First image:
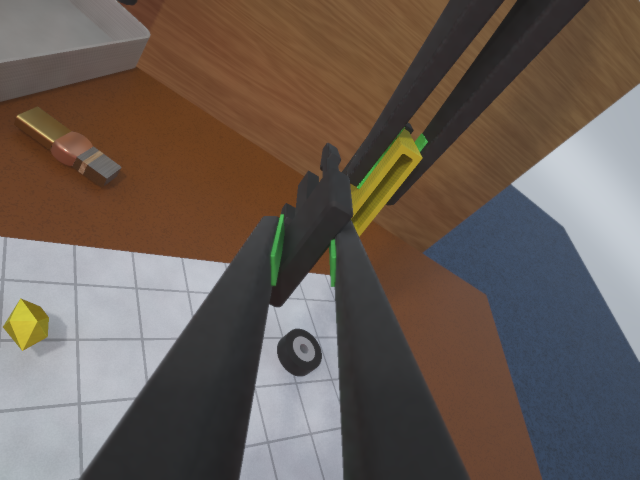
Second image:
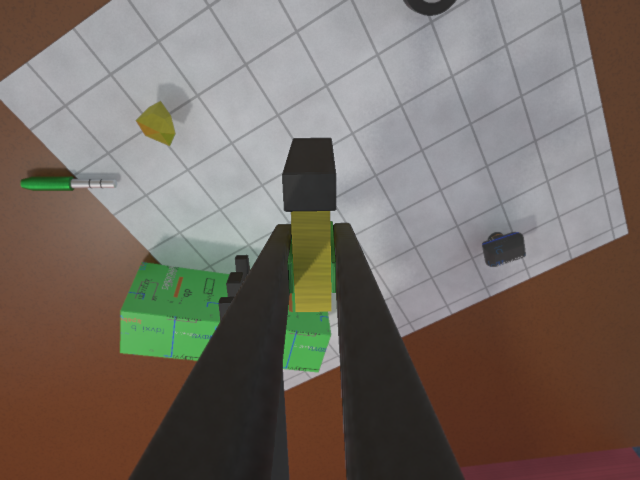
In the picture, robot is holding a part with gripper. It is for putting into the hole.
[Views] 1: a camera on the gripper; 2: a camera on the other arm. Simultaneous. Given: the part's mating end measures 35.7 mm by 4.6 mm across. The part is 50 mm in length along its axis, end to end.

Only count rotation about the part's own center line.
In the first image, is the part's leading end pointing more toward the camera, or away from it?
away
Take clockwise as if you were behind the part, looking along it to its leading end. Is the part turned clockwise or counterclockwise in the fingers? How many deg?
clockwise, 32 degrees
